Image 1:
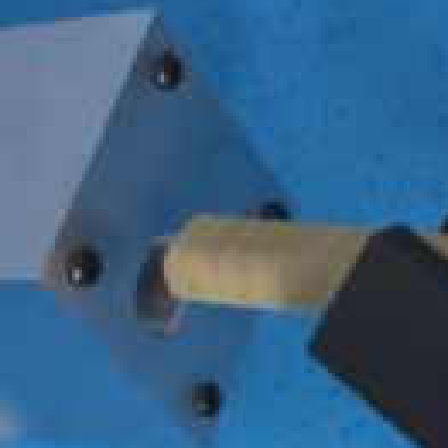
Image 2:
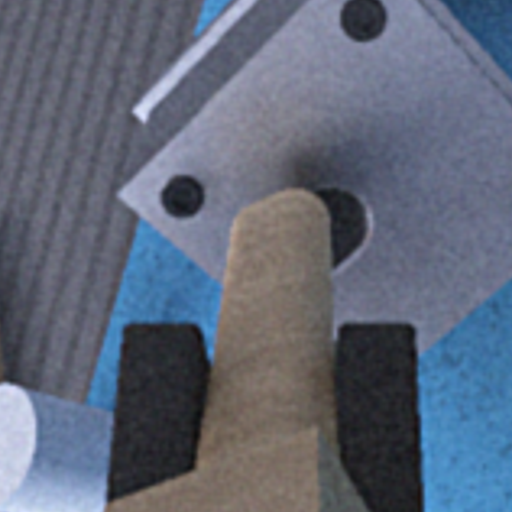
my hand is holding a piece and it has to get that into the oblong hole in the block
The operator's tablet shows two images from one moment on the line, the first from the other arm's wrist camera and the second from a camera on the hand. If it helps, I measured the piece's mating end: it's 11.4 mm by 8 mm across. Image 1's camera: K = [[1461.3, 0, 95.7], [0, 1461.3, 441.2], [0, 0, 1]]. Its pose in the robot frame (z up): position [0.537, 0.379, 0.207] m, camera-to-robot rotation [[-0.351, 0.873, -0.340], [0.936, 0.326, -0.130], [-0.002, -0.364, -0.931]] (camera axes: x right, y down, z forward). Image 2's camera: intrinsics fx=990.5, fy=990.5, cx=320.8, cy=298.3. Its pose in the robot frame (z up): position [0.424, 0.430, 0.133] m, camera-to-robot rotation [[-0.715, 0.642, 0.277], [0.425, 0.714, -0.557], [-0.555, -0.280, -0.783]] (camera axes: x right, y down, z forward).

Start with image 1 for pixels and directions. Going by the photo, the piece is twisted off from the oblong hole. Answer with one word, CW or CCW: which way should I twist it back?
CCW

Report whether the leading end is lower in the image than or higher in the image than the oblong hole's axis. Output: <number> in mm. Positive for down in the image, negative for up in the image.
-3.5

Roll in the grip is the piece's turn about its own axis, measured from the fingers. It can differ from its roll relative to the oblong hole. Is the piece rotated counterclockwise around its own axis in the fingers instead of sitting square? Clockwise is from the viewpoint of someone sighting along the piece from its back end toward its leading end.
yes

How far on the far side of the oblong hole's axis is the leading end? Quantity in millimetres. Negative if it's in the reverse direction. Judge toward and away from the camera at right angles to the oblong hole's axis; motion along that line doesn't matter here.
-5.7

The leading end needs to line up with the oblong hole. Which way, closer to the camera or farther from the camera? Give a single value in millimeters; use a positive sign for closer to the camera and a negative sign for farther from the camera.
-5.7

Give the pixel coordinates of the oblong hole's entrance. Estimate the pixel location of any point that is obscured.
[164, 284]

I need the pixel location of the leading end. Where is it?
[191, 257]

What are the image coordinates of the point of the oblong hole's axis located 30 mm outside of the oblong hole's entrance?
[375, 286]

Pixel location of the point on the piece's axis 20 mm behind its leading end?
[334, 270]

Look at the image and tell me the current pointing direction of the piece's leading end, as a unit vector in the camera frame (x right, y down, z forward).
[-0.76, -0.16, 0.63]

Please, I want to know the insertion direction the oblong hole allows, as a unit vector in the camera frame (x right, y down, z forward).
[-0.78, -0.07, 0.62]

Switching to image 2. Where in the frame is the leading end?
[281, 227]

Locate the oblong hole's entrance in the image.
[320, 235]

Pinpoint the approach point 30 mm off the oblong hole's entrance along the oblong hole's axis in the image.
[336, 356]

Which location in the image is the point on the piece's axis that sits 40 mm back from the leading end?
[267, 456]

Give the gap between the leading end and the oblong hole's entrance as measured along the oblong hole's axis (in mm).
8.2 mm

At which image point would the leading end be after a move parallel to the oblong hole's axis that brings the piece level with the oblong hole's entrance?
[280, 201]

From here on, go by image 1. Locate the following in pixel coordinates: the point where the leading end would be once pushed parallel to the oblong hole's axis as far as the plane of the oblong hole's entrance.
[138, 257]

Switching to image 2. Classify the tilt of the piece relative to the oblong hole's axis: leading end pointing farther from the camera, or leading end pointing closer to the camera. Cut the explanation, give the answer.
closer

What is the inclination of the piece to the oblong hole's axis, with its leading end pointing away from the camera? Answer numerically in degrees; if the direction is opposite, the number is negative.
-4
